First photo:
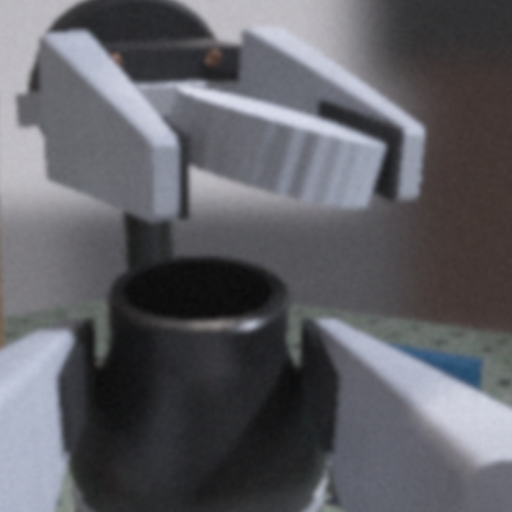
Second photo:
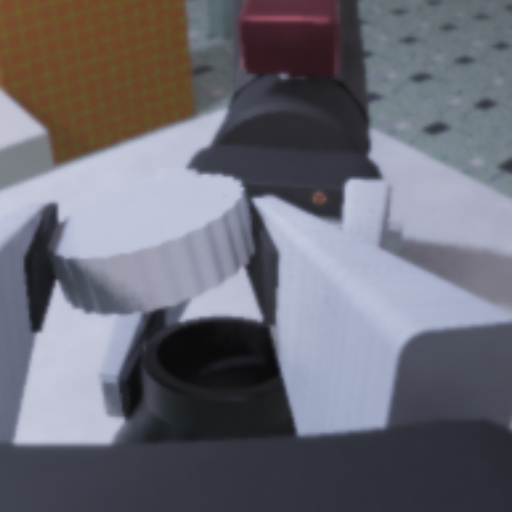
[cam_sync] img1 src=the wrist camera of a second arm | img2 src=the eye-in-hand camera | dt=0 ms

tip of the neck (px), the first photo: (198, 288)
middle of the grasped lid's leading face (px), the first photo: (265, 172)
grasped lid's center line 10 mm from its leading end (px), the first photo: (277, 127)
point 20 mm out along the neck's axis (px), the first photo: (198, 200)
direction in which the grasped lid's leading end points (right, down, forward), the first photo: [-0.24, 0.89, 0.38]
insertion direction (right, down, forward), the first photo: [0.00, 0.89, 0.45]
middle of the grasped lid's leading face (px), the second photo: (158, 264)
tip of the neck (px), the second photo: (223, 352)
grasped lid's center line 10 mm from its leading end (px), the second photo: (146, 224)
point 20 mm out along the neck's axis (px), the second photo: (225, 278)
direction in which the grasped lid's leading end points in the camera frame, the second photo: [0.27, 0.92, 0.28]
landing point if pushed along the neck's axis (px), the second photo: (160, 356)
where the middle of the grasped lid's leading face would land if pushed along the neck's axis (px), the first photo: (261, 277)
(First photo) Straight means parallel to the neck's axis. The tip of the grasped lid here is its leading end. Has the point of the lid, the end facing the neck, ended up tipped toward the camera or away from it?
Toward the camera
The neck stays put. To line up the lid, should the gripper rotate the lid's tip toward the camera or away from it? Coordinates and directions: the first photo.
Rotate the tip 5° away from the camera.
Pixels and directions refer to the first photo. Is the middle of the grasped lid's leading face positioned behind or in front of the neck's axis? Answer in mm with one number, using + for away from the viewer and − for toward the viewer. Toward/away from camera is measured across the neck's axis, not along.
6.5
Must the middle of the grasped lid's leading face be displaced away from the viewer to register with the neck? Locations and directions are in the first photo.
no
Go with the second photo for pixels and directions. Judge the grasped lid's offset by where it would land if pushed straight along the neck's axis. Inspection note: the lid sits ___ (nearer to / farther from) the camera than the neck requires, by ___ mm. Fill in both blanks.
Nearer to, 2.2 mm
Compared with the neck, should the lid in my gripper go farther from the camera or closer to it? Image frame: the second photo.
It should go farther from the camera.
